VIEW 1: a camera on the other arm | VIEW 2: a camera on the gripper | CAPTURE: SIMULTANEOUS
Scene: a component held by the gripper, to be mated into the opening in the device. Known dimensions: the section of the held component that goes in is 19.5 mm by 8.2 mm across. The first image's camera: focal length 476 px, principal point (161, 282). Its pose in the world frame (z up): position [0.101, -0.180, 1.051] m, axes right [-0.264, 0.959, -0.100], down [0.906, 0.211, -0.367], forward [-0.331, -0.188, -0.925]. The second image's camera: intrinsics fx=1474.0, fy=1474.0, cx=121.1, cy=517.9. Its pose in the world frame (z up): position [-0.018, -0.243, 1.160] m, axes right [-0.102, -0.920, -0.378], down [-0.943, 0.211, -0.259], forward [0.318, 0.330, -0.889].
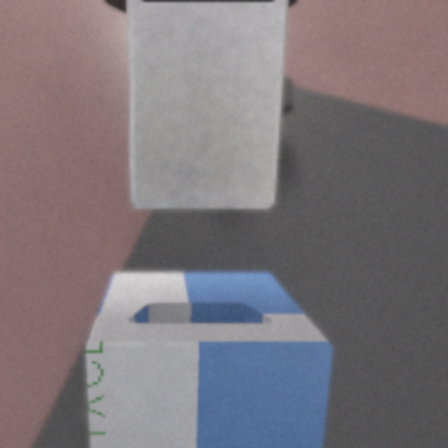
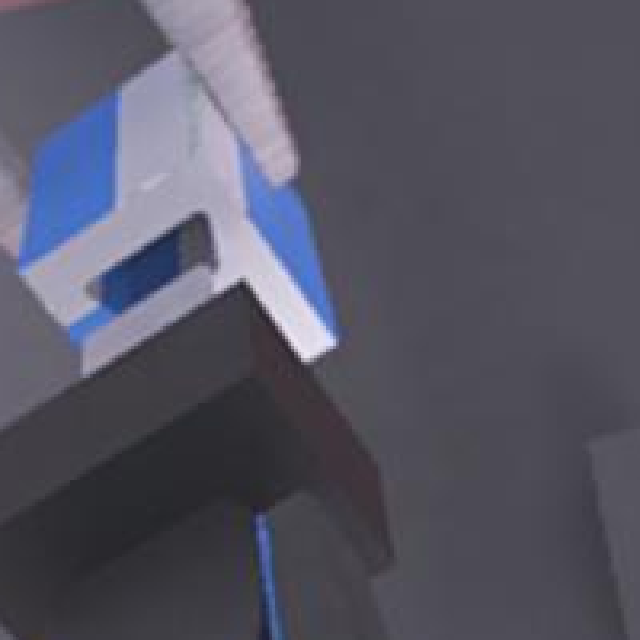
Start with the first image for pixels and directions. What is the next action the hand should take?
It's lined up and straight, so slide it straight in.
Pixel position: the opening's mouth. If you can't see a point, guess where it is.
(198, 312)
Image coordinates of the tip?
(200, 205)
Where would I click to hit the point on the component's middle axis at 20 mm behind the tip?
(204, 49)
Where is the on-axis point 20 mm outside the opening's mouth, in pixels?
(201, 175)
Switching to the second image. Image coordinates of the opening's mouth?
(159, 273)
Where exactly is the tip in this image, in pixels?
(160, 323)
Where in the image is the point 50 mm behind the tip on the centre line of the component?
(167, 535)
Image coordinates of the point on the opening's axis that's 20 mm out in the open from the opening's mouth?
(161, 336)
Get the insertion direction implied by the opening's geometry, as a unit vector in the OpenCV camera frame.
[0.01, -0.55, 0.84]
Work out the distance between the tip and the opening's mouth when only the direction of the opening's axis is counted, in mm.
16 mm
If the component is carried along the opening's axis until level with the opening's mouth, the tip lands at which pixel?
(159, 273)
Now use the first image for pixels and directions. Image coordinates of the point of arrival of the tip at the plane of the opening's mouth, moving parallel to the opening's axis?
(198, 312)
